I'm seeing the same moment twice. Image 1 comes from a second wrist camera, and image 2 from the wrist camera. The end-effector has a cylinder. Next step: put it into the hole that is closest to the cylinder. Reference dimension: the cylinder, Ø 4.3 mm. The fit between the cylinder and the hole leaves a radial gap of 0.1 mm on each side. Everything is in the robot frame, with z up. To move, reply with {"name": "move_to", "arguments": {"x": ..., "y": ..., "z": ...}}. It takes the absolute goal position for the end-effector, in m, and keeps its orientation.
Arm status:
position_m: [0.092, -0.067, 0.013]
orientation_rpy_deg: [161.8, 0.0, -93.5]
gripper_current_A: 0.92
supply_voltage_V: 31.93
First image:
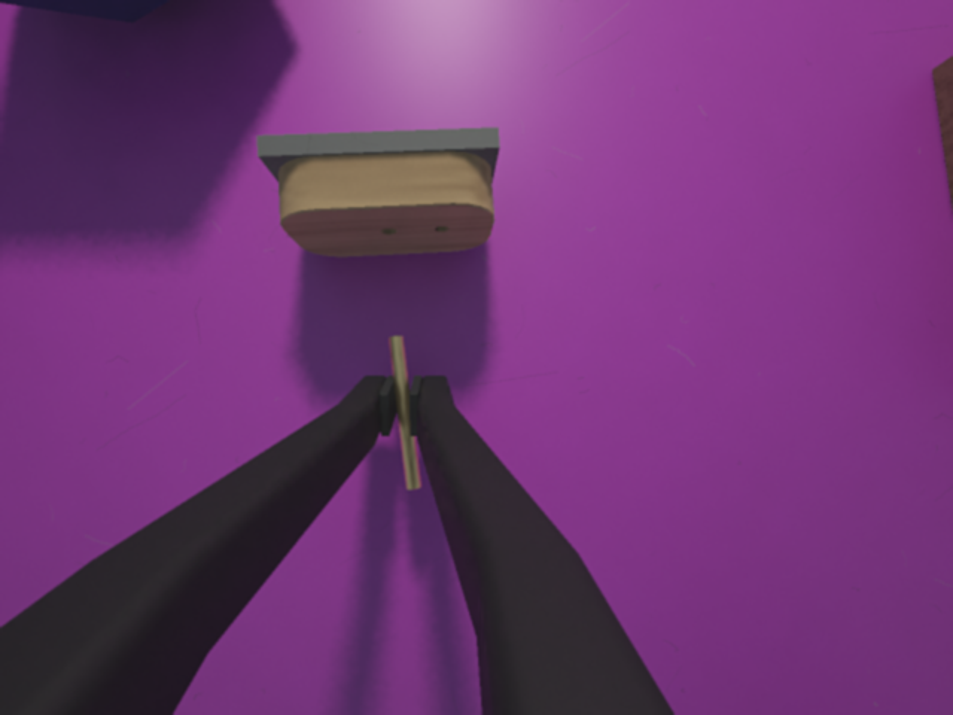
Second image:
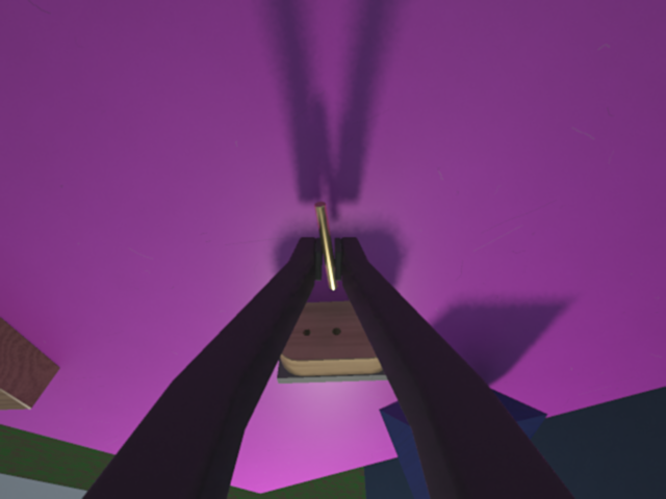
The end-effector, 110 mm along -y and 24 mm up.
{"name": "move_to", "arguments": {"x": 0.092, "y": -0.177, "z": 0.037}}
